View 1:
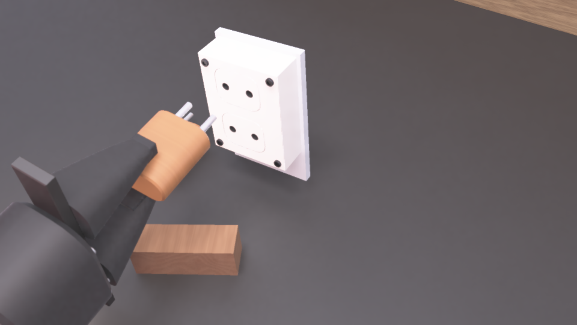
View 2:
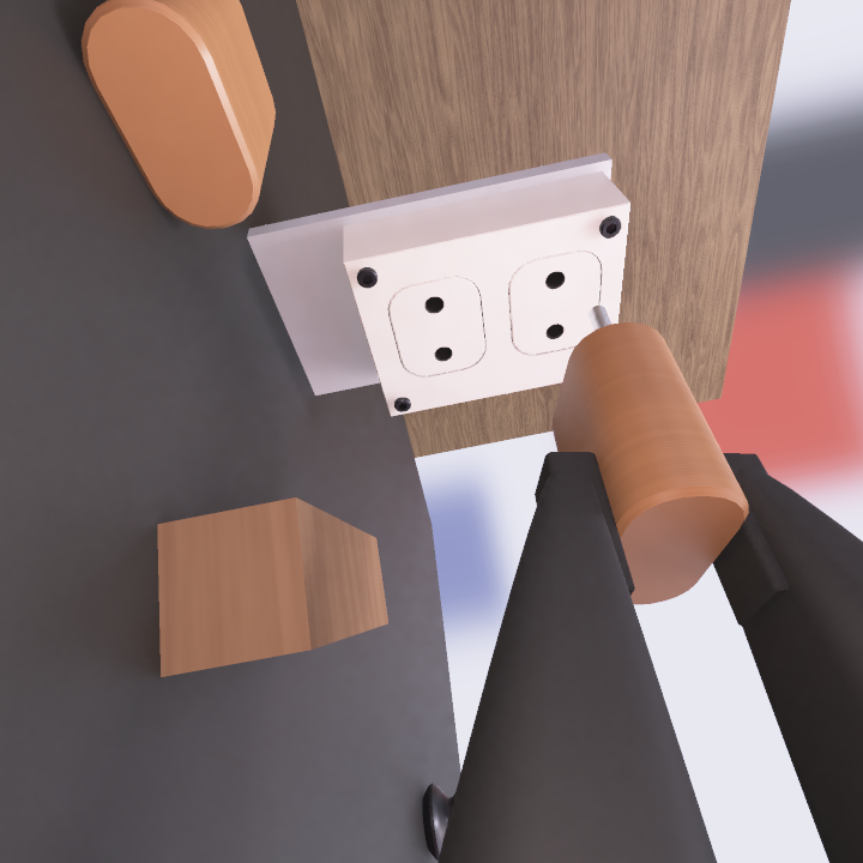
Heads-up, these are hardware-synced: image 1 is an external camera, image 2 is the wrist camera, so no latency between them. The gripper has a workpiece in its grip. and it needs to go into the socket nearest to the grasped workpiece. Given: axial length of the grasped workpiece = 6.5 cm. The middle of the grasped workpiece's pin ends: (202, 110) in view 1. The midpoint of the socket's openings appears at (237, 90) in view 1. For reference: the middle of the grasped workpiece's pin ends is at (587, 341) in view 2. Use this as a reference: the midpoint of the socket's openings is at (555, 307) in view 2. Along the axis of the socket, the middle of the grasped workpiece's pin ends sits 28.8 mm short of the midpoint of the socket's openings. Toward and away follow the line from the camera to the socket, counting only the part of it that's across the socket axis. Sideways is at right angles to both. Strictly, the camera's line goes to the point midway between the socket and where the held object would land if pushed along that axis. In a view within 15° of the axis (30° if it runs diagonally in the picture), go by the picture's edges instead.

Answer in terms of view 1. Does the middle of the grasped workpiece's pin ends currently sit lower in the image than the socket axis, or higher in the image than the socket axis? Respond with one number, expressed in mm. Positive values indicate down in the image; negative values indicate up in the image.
-6.0

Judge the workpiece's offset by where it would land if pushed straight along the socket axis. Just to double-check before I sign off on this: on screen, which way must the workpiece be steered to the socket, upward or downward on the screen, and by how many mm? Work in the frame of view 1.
Downward, 6.0 mm

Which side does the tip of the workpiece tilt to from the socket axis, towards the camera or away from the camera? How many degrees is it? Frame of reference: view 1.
Towards, 4°

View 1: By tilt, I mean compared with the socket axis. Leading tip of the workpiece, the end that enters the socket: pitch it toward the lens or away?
Away

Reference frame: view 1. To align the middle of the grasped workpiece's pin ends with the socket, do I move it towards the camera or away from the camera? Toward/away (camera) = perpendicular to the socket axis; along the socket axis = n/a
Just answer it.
Towards

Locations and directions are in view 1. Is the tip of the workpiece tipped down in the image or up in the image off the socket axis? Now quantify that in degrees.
Up, 4°

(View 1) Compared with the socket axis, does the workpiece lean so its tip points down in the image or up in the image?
Up

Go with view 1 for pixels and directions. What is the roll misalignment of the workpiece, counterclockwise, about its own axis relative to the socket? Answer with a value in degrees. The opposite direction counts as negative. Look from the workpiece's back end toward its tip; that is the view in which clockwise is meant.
-11

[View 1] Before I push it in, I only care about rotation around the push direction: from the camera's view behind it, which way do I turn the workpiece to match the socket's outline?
Counterclockwise
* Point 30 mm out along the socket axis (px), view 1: (210, 115)
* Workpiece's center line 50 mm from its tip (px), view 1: (152, 163)
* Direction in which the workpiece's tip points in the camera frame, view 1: [0.50, -0.68, 0.53]
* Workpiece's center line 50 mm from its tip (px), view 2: (640, 492)
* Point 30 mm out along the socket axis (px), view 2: (584, 366)
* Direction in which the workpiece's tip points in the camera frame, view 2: [-0.01, -0.72, 0.69]
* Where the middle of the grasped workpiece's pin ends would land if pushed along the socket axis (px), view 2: (558, 286)
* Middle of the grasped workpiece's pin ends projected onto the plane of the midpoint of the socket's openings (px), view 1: (228, 86)

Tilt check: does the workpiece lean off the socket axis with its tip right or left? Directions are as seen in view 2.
Right

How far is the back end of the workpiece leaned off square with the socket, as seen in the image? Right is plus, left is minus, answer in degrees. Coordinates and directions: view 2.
-5°

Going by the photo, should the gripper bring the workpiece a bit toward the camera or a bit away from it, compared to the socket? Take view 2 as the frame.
A bit away from the camera, 6.4 mm.

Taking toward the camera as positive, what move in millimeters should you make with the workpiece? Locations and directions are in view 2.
-6.4 mm
